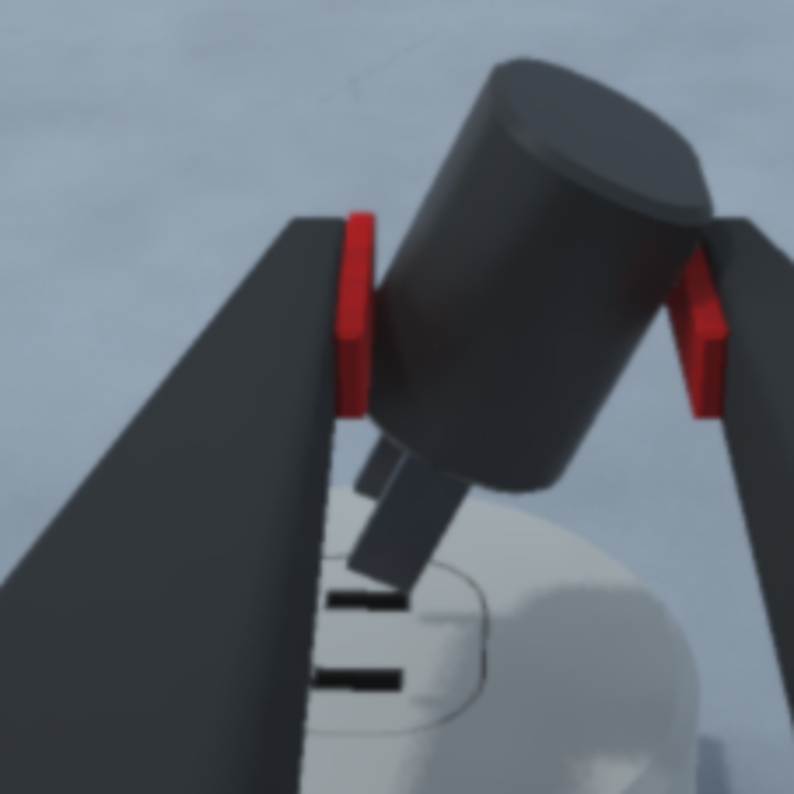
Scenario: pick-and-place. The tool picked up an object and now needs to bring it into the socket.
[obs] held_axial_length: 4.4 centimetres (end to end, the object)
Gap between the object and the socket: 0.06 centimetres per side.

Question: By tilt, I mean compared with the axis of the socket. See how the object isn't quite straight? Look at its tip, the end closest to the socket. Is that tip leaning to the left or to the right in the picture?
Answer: Left

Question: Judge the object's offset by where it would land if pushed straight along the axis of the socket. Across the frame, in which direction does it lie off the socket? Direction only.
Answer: right

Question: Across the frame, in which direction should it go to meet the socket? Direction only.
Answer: left

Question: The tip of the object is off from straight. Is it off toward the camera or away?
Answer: away

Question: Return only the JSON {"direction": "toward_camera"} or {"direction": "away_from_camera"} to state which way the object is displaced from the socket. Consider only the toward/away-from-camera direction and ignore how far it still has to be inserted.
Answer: {"direction": "toward_camera"}

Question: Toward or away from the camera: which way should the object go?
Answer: Away from the camera

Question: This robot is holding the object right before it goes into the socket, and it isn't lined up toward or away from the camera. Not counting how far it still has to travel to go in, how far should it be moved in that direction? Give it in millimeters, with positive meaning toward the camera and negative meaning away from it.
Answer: -2.5 mm
